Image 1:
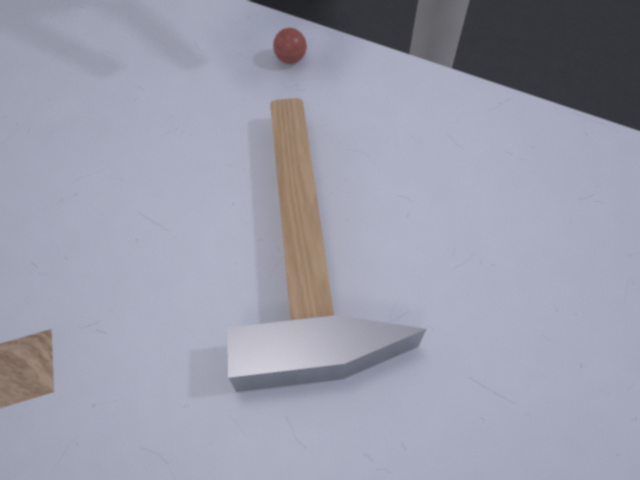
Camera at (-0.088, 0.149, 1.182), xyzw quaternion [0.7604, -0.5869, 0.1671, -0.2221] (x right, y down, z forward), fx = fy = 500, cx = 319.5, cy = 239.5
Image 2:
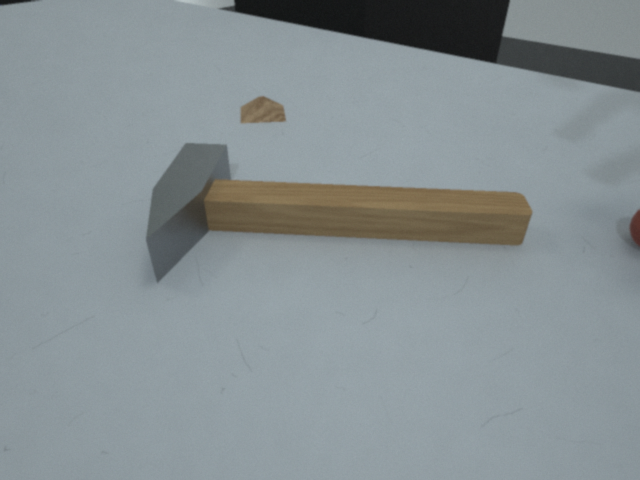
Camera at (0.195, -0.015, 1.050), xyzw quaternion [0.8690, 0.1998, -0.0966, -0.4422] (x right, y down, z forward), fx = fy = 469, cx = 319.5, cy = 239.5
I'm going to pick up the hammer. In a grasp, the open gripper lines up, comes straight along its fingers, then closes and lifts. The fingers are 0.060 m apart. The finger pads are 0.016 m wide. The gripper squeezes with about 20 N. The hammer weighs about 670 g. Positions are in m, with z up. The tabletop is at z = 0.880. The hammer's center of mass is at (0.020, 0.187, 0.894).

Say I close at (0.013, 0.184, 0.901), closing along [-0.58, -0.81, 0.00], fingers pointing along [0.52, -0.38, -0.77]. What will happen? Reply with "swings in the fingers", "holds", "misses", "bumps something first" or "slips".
slips
